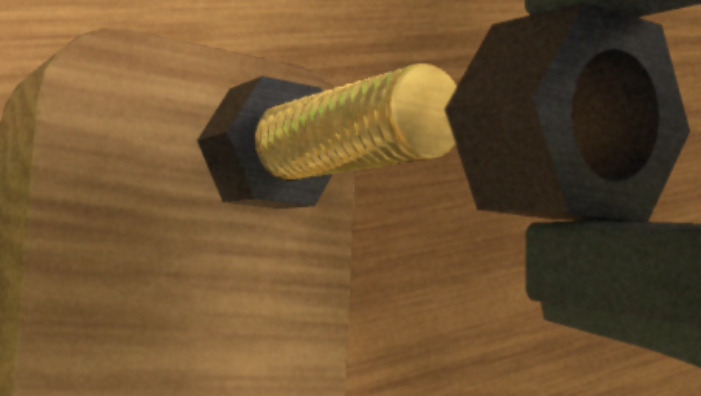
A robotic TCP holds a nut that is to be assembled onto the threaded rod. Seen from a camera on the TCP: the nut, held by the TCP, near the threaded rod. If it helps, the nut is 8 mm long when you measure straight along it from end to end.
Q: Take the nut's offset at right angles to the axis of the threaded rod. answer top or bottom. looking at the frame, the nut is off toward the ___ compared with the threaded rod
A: bottom
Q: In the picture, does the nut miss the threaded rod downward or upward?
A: It misses downward in the picture.
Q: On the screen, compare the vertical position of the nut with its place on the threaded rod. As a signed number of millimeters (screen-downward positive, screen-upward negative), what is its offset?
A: +3.0 mm
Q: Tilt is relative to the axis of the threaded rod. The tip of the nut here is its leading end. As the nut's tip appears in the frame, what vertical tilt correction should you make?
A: Tip tilted down
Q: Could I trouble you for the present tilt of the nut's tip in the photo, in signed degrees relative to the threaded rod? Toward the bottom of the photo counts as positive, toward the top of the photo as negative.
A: -4°
